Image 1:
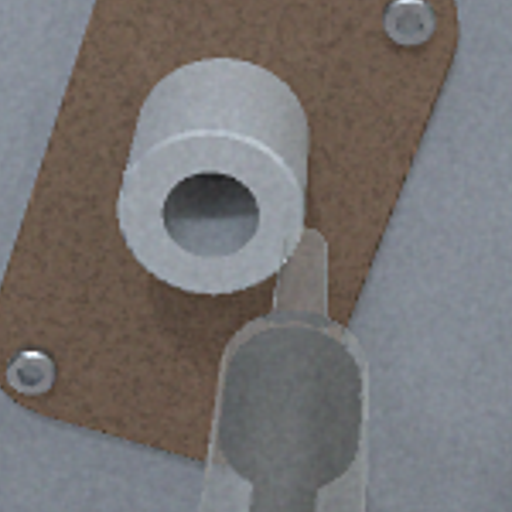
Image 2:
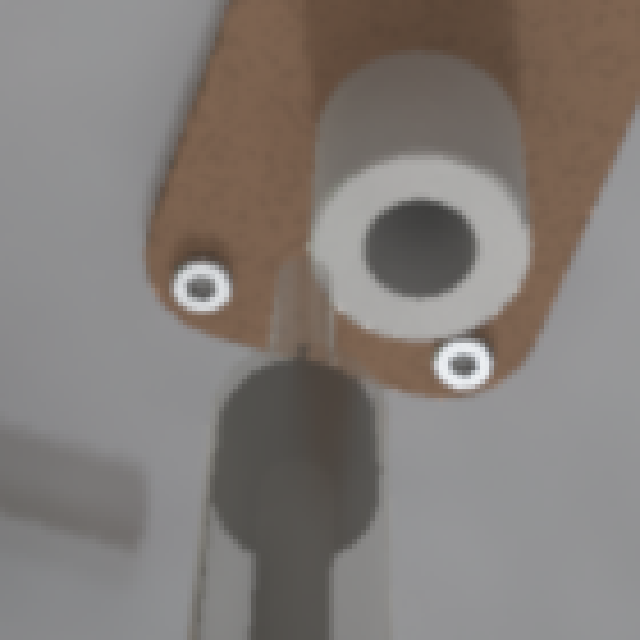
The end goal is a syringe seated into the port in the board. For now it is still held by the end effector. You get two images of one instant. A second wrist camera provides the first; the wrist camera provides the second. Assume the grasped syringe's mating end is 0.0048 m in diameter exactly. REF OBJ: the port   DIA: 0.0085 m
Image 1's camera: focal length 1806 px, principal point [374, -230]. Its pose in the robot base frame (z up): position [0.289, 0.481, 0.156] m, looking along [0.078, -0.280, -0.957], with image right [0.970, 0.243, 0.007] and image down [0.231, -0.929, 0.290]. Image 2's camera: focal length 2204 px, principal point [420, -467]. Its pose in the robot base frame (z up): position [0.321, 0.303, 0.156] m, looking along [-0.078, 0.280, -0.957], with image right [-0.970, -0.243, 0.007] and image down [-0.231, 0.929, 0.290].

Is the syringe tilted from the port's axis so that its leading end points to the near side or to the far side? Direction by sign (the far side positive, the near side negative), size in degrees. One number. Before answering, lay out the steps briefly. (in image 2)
If it were straight, the syringe would be seen about 36° from end-on
It's seen about 32° from end-on
Its rear end leans 36 - 32 = 4° to the near side, so its leading end points to the far side
So: +4
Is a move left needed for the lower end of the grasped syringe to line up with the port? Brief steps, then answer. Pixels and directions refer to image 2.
Leading end at [304, 280], port at [420, 249]
Gap along the axis ≈ 4.3 mm
Pushed straight in, it lands at [306, 244]
Its miss has a component of 113.7 px left
Scale that way ≈ 13.63 px/mm
Offset = 113.7 / 13.63 = 8.3 mm
So: No
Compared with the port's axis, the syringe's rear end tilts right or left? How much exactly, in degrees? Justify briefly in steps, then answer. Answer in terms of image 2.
Leading end at [304, 280]
30 mm back along its center line: [293, 567]
If it were straight, that would be at [282, 595]
The difference has a component of 10.3 px right
At about 17.16 px/mm, that's 10.3 / 17.16 = 0.6 mm
Its rear end leans asin(0.6 / 30) = 1° that way, so its leading end points left
So: 1 degree right
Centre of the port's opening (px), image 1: [211, 215]
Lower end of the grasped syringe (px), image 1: [305, 246]
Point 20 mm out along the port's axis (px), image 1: [190, 352]
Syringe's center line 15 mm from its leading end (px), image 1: [295, 362]
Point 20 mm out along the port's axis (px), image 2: [422, 434]
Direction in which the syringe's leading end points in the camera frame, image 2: [-0.03, -0.23, 0.97]
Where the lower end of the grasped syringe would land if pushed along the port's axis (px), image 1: [306, 219]
